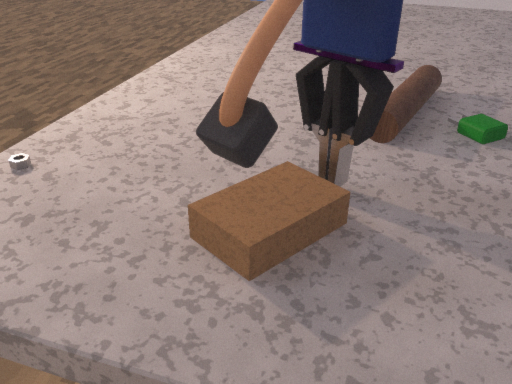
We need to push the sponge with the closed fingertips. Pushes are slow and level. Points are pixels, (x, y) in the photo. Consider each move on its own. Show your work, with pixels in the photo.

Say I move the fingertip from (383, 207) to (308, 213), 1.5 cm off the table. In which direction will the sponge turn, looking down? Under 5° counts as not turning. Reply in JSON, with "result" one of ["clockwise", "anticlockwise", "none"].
Center of mass: (270, 214)
Looking along the push, its line passes 0.3 cm left of the center of mass.
The fingertip meets that side 55° from head-on, so it slides along it, and the force ends up right of the center of mass.
That turns it counterclockwise.
Answer: {"result": "anticlockwise"}

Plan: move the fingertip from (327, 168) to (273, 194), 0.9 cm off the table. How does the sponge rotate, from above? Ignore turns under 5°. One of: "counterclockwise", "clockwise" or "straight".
Center of mass: (270, 214)
Looking along the push, its line passes 2.5 cm right of the center of mass.
Pushing on the right turns it counterclockwise.
Answer: counterclockwise

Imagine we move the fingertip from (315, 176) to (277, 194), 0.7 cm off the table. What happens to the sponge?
Center of mass: (270, 214)
Looking along the push, its line passes 2.5 cm right of the center of mass.
Pushing on the right turns it counterclockwise.
Answer: It slides, and turns counterclockwise by about 15° (seen from above).

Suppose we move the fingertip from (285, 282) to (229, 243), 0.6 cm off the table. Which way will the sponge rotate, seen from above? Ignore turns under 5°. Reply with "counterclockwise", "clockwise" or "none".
Center of mass: (270, 214)
Looking along the push, its line passes 3.9 cm left of the center of mass.
Pushing on the left turns it clockwise.
Answer: clockwise

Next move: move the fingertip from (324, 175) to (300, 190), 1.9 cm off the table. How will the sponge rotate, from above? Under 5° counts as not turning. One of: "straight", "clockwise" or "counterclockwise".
Center of mass: (270, 214)
Looking along the push, its line passes 0.1 cm right of the center of mass.
That leaves almost no lever to turn it.
Answer: straight

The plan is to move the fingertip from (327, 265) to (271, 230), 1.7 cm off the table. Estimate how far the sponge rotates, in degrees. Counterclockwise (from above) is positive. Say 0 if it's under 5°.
Center of mass: (270, 214)
Looking along the push, its line passes 1.7 cm left of the center of mass.
Pushing on the left turns it clockwise.
Answer: -8

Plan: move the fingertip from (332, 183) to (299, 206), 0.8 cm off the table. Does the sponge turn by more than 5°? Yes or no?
Center of mass: (270, 214)
Looking along the push, its line passes 0.4 cm left of the center of mass.
That leaves almost no lever to turn it.
Answer: No

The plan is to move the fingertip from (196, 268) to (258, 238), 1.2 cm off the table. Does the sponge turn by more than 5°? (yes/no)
Center of mass: (270, 214)
Looking along the push, its line passes 1.5 cm right of the center of mass.
Pushing on the right turns it counterclockwise.
Answer: yes
